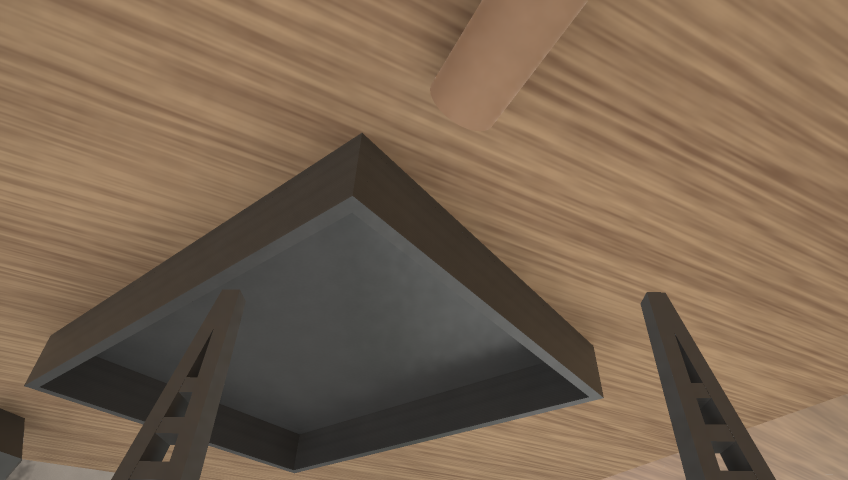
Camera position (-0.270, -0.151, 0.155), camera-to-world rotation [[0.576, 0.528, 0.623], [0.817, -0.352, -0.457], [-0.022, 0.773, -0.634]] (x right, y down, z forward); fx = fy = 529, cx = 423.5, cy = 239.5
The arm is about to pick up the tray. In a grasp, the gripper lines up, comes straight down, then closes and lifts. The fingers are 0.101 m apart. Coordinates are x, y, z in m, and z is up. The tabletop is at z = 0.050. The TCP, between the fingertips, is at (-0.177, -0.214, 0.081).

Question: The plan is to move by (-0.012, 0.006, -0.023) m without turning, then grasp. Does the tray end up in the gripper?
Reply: No.

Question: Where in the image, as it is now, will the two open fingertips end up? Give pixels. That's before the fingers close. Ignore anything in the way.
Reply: (242, 196) and (629, 196)

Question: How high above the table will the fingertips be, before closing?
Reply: 0.009 m
